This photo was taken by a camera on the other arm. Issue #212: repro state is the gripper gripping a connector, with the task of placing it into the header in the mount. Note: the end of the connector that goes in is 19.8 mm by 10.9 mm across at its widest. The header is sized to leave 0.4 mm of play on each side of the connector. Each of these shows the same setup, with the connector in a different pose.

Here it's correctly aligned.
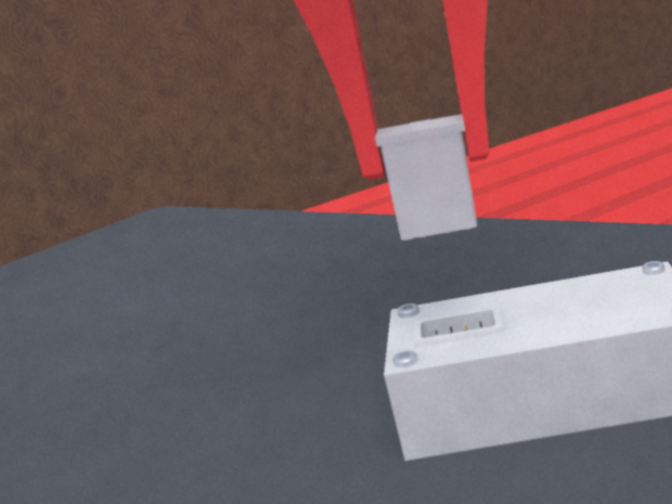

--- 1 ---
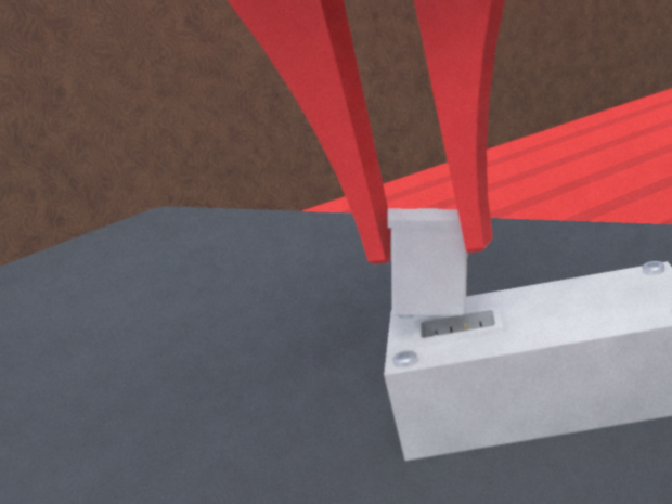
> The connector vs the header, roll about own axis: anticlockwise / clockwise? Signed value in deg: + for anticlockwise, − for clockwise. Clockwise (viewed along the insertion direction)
2
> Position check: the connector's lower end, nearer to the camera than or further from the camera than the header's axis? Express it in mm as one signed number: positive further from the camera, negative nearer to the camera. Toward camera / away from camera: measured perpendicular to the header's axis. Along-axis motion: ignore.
2.4
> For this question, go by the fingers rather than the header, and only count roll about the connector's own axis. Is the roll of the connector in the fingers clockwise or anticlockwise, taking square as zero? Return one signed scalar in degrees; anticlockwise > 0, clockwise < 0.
20

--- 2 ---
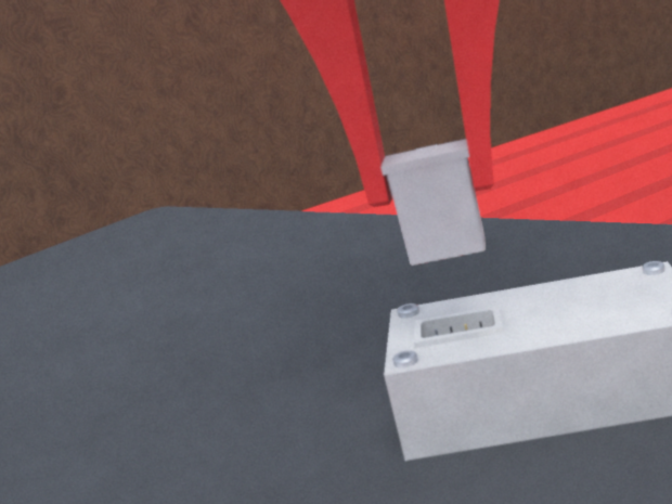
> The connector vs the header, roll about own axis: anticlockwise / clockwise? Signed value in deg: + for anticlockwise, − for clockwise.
-3
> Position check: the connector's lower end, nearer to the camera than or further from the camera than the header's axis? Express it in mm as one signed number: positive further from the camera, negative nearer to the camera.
-1.8
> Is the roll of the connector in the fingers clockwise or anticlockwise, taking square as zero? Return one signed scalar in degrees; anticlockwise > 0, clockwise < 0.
0

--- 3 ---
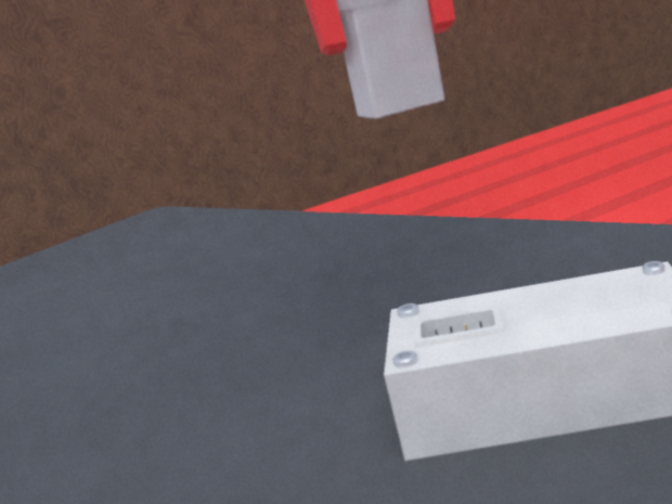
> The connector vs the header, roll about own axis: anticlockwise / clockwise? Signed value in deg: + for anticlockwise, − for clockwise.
30
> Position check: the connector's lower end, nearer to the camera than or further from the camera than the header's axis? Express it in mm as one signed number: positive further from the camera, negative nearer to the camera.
5.1
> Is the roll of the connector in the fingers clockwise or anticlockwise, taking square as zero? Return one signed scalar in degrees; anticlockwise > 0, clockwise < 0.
15

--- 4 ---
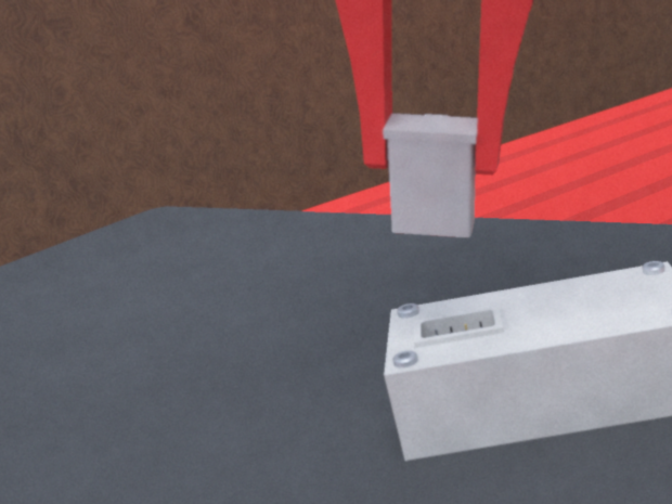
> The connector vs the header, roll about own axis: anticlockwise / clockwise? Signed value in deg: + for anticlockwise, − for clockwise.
-9
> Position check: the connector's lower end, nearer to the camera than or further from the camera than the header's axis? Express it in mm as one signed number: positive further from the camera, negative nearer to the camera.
-4.8
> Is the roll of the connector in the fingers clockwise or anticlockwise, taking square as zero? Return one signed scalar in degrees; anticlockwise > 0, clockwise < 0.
0

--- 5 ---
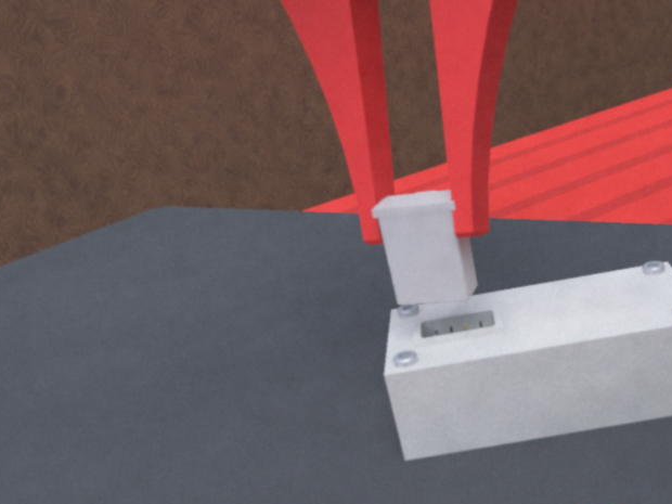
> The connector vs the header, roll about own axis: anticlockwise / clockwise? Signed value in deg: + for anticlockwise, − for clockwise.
-16
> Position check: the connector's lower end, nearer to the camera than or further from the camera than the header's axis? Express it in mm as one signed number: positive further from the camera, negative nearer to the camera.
-3.8
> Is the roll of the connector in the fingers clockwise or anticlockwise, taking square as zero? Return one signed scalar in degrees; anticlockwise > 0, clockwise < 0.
11

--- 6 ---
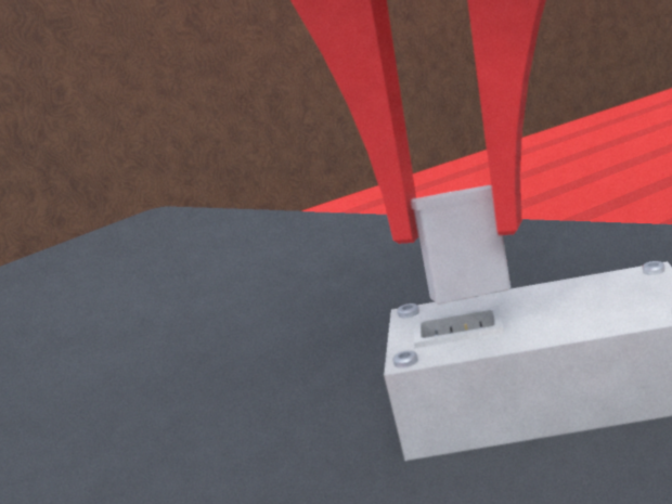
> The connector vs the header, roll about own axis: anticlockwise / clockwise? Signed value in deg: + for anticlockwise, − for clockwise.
12
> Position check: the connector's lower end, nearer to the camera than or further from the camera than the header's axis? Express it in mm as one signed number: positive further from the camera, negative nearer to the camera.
-7.0
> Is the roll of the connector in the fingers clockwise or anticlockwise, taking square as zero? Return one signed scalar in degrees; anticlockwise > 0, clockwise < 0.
25

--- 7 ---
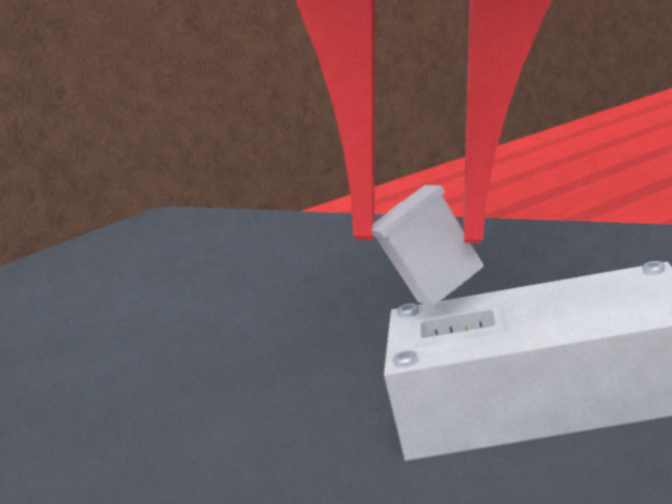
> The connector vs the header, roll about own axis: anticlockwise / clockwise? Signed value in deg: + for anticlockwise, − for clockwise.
27
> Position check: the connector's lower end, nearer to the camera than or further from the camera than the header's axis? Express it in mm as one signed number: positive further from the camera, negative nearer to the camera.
14.3
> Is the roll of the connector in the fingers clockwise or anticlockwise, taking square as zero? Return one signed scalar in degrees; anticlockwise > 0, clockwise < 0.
28
